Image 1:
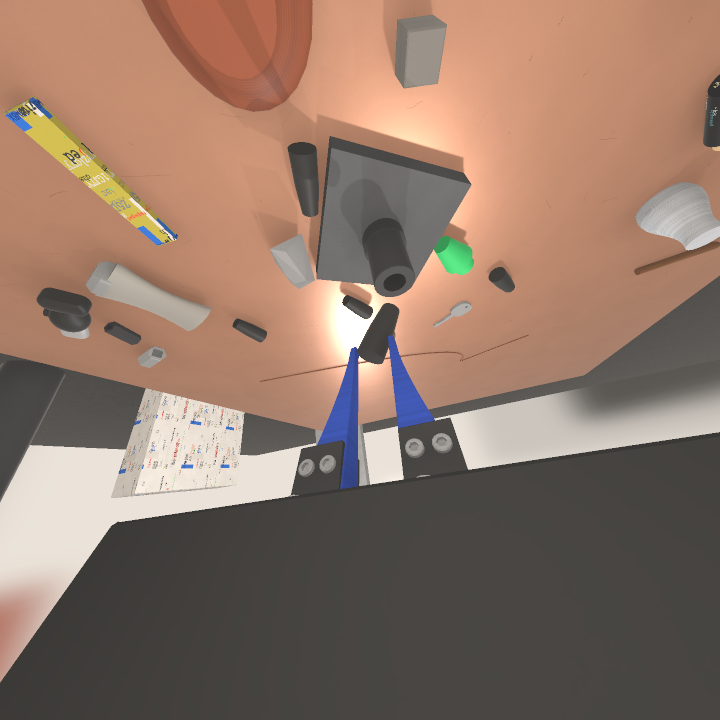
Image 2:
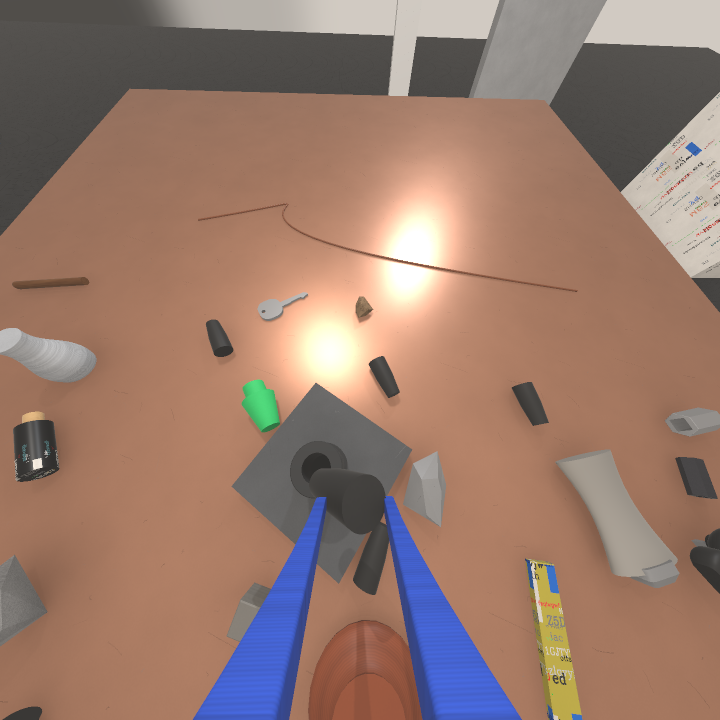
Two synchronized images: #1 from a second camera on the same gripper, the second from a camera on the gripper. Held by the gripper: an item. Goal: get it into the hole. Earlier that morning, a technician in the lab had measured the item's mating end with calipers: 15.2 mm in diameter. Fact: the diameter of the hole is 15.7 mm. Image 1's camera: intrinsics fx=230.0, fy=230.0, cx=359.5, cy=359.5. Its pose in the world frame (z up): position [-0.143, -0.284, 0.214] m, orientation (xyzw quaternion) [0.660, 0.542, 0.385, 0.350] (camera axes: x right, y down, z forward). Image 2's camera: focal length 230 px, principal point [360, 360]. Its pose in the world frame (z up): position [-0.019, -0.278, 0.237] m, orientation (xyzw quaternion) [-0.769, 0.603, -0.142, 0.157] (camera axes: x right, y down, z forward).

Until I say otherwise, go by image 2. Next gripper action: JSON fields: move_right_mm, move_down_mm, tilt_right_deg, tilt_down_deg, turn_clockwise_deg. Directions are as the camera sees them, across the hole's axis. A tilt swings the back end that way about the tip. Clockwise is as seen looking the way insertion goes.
{"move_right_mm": -6.3, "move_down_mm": -5.3, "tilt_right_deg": -30, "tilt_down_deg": -6, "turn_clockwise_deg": 0}
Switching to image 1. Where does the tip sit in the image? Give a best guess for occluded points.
[390, 309]
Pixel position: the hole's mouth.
[394, 282]
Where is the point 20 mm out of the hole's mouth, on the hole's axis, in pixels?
[400, 305]
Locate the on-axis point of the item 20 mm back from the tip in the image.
[379, 335]
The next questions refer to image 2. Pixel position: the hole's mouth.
[316, 468]
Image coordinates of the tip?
[321, 482]
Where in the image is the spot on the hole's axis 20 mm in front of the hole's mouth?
[310, 469]
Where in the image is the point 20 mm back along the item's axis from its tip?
[343, 492]
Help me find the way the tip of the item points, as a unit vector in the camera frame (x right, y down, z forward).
[-0.52, 0.25, 0.82]
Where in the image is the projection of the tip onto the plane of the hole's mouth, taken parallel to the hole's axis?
[327, 479]
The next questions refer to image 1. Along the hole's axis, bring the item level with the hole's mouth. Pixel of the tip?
[383, 280]
